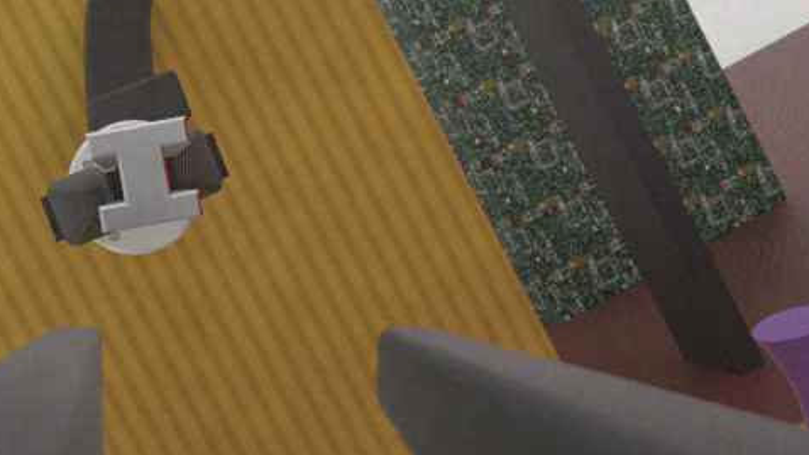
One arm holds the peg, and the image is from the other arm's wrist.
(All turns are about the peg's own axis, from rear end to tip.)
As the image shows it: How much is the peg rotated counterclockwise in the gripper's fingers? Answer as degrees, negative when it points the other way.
-11

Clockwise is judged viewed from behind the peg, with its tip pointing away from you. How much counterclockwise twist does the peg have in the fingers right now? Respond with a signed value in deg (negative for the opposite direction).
11
